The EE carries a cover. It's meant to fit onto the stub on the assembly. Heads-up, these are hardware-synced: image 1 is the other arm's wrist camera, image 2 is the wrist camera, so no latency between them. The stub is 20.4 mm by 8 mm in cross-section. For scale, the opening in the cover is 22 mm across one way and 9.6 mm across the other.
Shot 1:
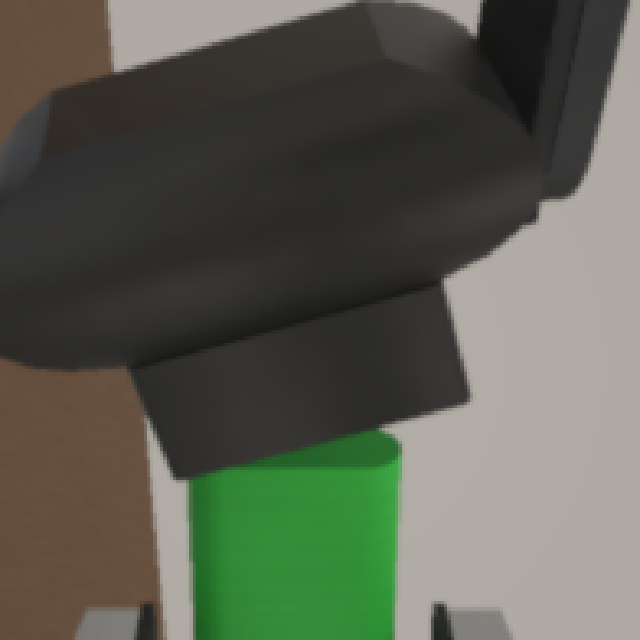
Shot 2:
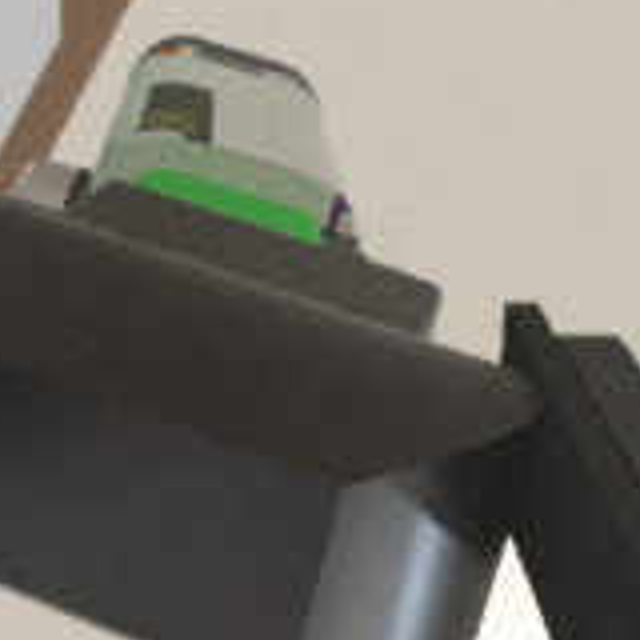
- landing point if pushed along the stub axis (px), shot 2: (247, 301)
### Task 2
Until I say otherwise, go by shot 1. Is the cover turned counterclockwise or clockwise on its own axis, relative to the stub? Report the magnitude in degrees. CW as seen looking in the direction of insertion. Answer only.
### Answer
4° counterclockwise
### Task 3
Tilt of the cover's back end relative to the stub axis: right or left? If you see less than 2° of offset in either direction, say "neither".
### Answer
left
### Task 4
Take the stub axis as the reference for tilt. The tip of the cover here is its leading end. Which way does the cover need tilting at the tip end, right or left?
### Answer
Left
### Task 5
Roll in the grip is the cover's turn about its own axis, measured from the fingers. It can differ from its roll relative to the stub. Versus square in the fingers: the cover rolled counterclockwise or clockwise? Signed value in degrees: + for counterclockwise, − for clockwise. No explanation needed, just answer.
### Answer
-13
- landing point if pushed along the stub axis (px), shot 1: (314, 439)
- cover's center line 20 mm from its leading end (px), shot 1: (254, 213)
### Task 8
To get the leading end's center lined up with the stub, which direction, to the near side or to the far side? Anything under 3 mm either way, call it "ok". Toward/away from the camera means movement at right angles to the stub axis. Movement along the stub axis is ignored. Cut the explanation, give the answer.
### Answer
ok
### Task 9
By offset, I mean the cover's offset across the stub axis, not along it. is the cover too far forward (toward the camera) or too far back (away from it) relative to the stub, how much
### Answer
too far back, 1.5 mm
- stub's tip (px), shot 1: (293, 447)
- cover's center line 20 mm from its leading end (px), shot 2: (163, 420)
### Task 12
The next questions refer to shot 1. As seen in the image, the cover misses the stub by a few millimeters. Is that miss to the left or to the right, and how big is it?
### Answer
To the right, 1.9 mm
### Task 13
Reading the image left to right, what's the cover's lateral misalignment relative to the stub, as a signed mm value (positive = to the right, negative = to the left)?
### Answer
+1.9 mm
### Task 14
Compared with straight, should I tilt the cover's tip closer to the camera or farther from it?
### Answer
Closer to the camera.
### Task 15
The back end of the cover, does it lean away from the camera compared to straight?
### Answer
No
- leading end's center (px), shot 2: (248, 319)
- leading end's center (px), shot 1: (314, 396)
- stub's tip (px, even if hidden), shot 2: (219, 312)
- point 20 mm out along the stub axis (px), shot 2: (218, 399)
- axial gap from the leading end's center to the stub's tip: 4.6 mm
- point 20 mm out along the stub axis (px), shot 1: (293, 248)
